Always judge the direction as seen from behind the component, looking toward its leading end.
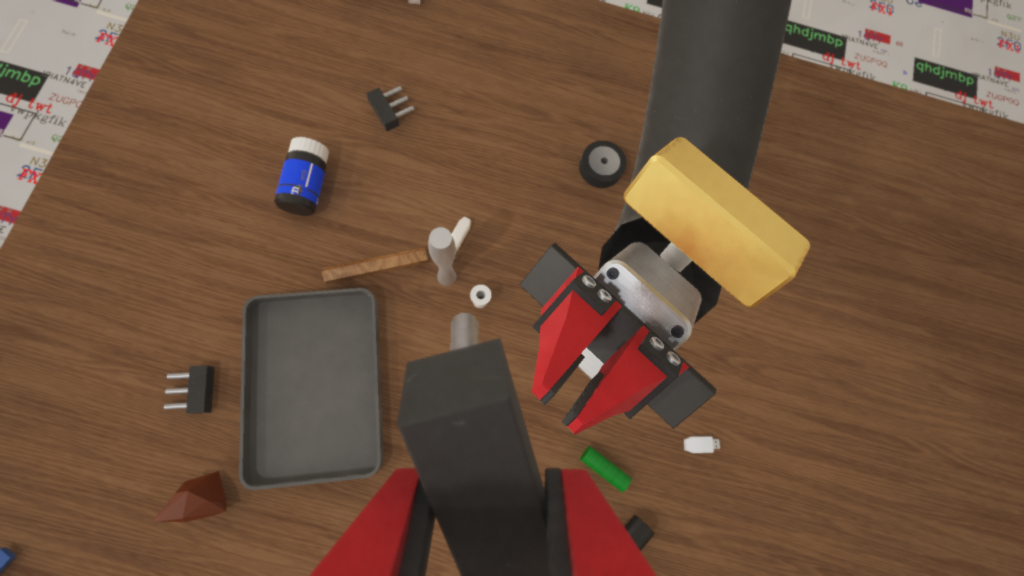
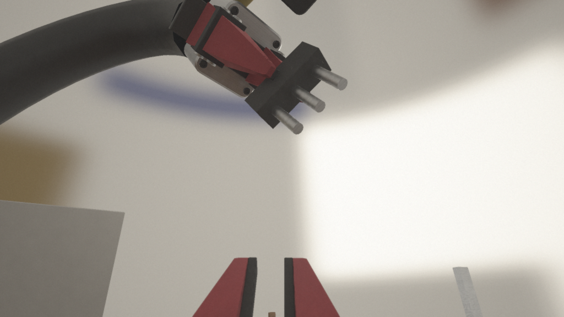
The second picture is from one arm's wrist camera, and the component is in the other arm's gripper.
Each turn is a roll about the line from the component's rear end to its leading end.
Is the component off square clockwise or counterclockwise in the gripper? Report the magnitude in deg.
counterclockwise, 14°

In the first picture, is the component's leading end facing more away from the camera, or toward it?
away

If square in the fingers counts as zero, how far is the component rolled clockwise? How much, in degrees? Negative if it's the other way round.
-14
